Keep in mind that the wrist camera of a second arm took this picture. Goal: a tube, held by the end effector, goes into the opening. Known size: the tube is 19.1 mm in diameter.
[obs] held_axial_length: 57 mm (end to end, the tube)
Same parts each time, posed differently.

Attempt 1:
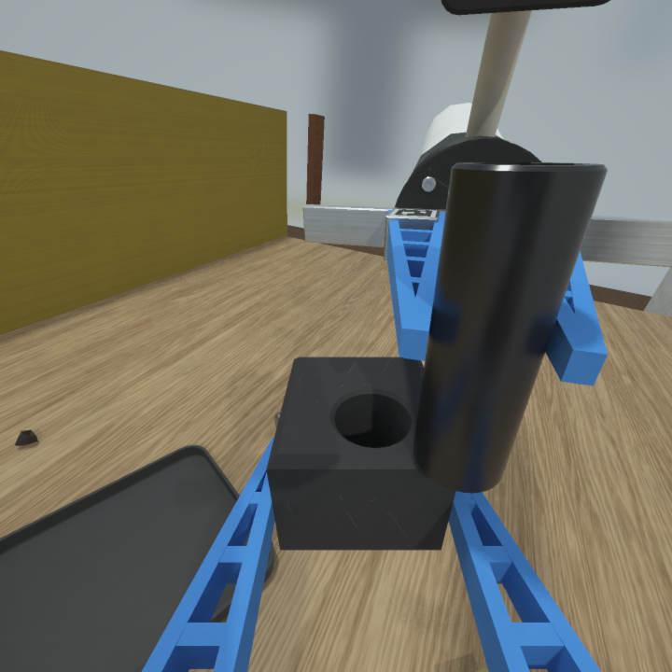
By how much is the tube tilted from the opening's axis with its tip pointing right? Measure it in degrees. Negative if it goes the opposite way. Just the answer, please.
0.0
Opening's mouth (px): (372, 415)
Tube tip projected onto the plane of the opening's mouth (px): (456, 455)
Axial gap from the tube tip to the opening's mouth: 0.5 mm

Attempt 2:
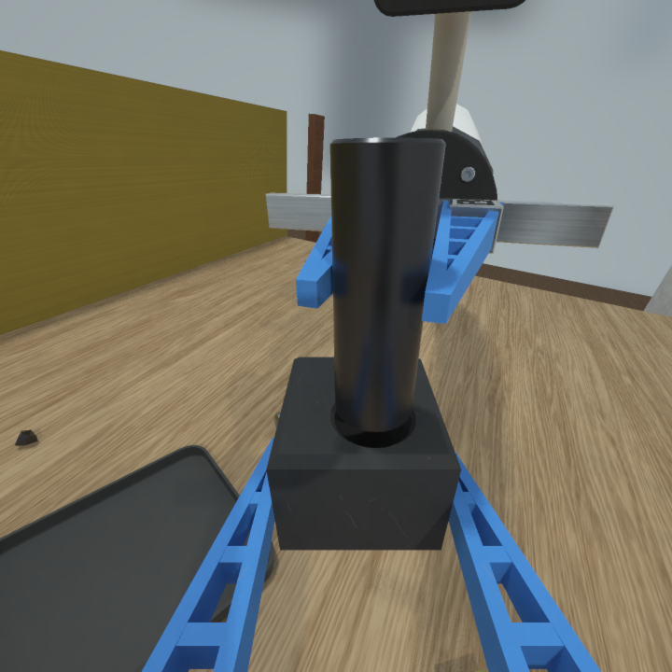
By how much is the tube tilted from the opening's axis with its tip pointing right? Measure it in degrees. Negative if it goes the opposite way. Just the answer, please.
0.0
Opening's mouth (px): (372, 415)
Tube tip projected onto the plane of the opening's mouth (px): (372, 415)
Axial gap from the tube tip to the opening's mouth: 3.7 mm

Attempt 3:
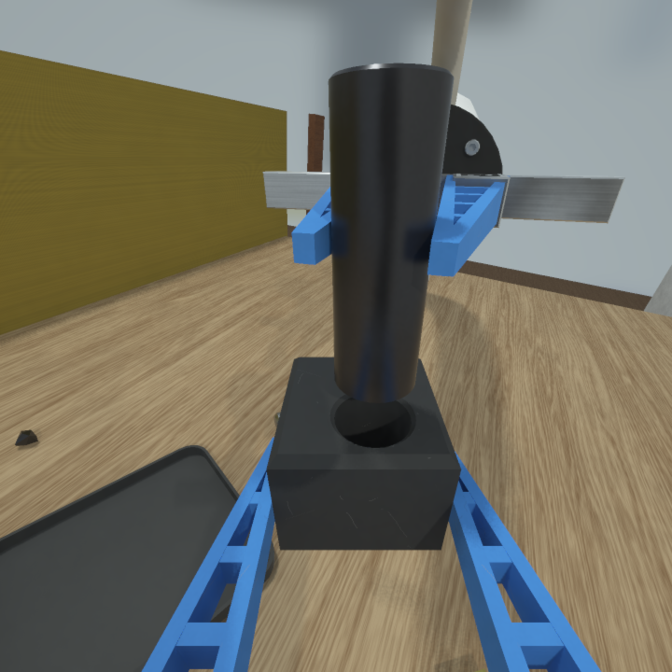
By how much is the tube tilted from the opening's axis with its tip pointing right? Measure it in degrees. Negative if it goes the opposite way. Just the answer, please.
0.0
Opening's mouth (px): (372, 415)
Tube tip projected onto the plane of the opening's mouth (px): (372, 415)
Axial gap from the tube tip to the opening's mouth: 12.1 mm
